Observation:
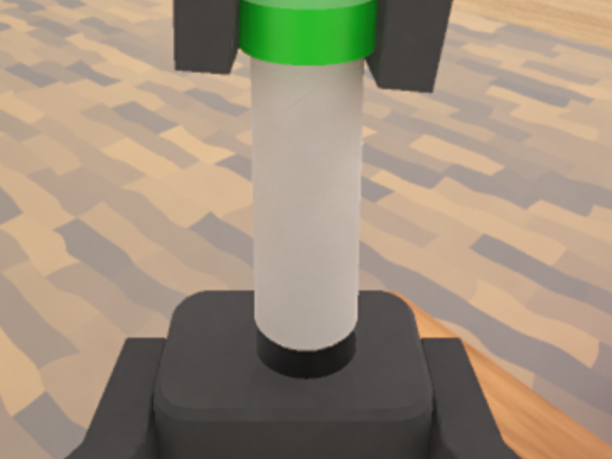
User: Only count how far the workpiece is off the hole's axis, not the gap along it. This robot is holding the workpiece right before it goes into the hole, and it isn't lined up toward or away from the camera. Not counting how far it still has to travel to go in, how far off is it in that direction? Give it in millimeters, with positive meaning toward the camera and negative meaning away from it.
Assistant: +5.1 mm
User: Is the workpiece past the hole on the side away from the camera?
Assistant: No
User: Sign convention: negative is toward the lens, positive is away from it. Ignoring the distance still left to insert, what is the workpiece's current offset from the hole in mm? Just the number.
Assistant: -5.1
